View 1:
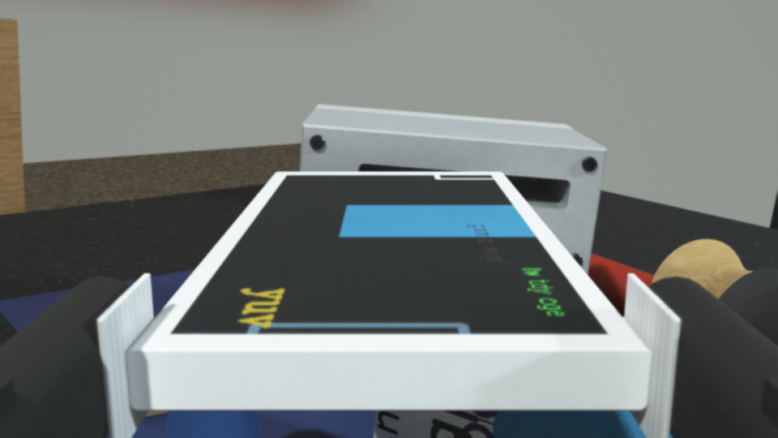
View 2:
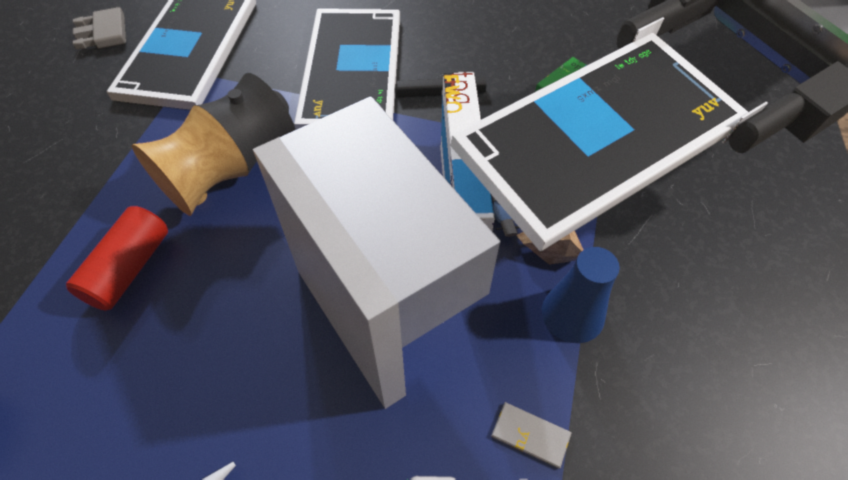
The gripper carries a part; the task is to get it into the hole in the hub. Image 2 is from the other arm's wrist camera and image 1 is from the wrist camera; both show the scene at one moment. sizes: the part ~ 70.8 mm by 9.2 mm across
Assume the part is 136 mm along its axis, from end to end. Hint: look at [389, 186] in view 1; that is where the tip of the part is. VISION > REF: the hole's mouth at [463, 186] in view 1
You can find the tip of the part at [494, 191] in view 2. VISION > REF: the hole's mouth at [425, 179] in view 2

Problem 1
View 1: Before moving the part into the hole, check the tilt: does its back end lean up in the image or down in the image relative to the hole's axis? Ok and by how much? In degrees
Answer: up, 1 degree

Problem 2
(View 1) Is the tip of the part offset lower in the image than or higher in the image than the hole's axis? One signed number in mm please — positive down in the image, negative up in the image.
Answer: -4.7

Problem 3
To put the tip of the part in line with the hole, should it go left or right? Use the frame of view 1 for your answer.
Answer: right

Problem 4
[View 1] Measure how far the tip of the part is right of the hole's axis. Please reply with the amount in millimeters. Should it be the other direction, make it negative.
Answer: -25.3

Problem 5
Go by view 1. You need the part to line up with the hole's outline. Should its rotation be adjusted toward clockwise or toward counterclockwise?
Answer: It should be adjusted toward clockwise.

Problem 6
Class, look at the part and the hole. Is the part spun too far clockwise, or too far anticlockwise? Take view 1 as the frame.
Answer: anticlockwise
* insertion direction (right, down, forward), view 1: [0.00, -0.25, 0.97]
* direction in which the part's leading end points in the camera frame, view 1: [0.00, -0.23, 0.97]
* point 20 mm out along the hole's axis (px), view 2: [458, 161]
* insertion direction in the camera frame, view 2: [-0.83, 0.47, -0.31]
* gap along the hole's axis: 21.6 mm
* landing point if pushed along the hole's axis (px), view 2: [456, 212]
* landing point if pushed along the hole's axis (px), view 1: [388, 173]

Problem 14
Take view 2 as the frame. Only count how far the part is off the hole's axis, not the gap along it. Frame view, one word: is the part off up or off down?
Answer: down

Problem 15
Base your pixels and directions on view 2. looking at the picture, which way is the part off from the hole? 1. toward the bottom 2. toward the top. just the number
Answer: 1
